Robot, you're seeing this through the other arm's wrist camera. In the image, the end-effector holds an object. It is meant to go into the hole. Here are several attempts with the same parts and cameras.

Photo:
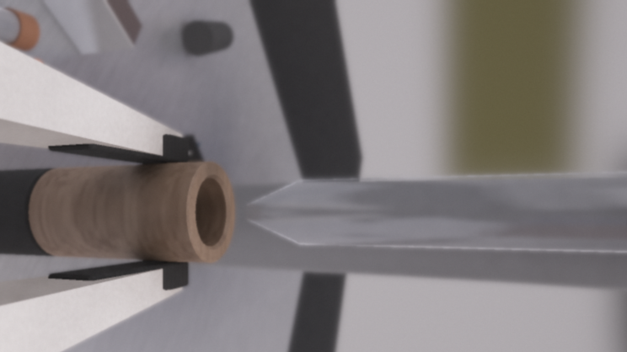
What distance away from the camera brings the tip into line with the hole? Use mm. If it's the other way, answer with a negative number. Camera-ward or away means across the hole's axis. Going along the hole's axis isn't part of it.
0.0

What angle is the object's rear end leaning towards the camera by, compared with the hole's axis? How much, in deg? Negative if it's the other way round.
0
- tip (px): (247, 212)
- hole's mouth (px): (214, 212)

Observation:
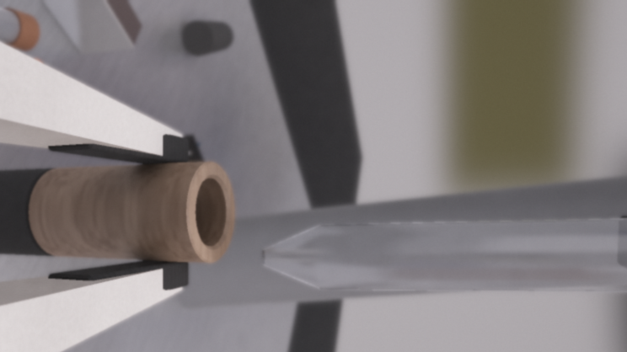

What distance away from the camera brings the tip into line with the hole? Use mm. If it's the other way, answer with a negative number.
0.3

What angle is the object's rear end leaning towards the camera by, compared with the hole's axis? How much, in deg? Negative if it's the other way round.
-10
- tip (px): (263, 257)
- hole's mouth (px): (214, 212)

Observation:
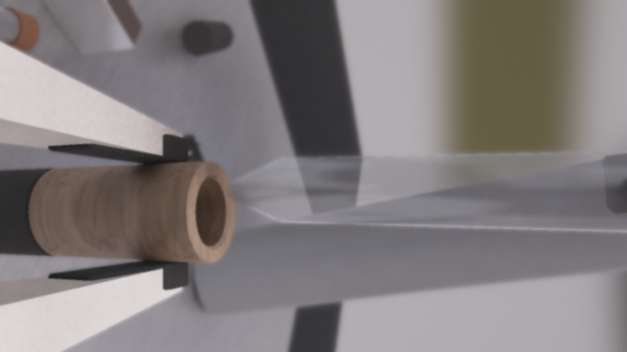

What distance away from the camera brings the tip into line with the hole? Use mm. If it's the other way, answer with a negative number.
0.3

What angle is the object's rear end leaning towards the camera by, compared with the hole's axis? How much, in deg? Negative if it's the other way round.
0
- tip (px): (230, 190)
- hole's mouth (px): (214, 212)

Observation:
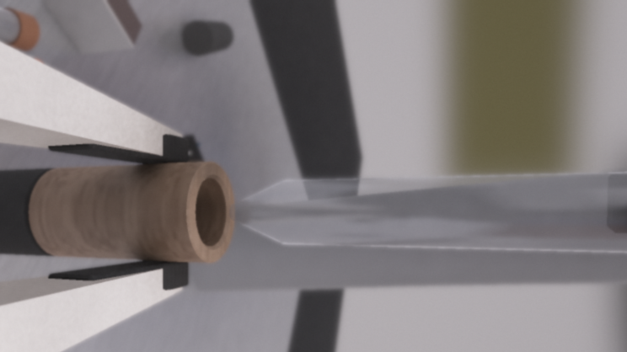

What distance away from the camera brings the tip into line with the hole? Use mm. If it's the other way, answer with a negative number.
0.0

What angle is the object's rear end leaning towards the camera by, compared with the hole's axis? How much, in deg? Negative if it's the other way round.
0
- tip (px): (232, 212)
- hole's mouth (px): (214, 212)

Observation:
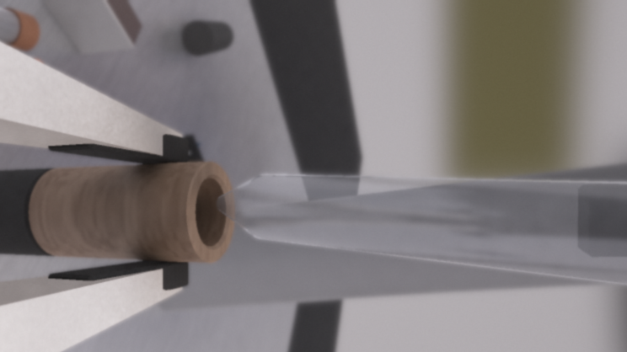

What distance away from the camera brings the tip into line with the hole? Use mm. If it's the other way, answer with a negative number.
0.3

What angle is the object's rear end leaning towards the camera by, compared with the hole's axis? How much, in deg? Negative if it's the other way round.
17
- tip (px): (221, 203)
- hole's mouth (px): (214, 212)
